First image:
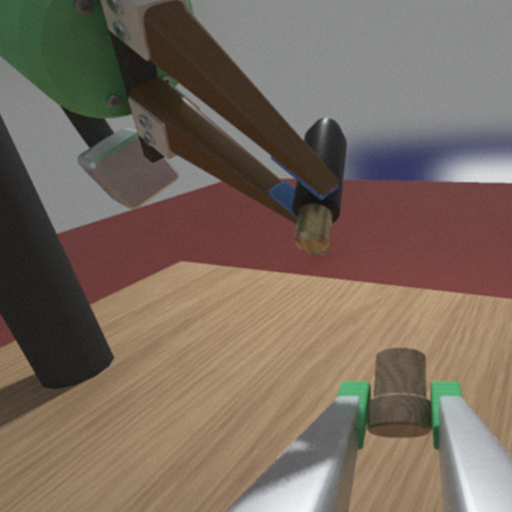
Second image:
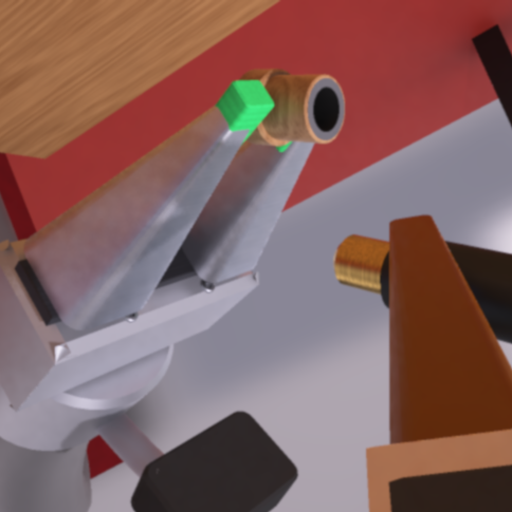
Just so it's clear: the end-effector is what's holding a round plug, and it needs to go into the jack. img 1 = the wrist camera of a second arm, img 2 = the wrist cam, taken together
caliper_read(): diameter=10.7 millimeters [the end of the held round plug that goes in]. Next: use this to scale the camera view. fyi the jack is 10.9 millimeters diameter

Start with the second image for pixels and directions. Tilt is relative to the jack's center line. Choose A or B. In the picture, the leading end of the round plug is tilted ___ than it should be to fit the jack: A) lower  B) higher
B
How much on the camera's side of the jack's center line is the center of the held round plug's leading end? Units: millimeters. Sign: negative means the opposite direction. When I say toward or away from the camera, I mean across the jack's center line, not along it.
20.9
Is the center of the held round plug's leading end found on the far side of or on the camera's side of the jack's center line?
camera's side
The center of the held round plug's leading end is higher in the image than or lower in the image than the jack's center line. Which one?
lower
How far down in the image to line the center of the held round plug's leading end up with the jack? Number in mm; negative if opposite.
-32.6
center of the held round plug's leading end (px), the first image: [311, 246]
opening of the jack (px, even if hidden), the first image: [400, 356]
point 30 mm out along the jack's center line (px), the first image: [402, 279]
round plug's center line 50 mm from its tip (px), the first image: [326, 135]
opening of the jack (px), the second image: [326, 109]
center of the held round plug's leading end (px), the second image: [344, 258]
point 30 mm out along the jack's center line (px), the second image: [434, 113]
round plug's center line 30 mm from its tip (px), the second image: [478, 290]
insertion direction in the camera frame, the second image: [-0.80, -0.19, 0.57]
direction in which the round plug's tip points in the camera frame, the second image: [-0.80, -0.22, 0.57]
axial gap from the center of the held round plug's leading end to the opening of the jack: 24.8 mm
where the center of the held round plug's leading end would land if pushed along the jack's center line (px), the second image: [257, 240]
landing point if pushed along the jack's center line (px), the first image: [299, 318]
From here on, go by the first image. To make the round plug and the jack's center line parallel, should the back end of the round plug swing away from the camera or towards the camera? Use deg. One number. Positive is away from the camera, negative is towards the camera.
1
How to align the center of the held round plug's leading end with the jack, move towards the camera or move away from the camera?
away
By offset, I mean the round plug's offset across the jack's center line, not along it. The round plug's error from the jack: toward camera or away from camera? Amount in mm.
Toward camera, 23.3 mm.
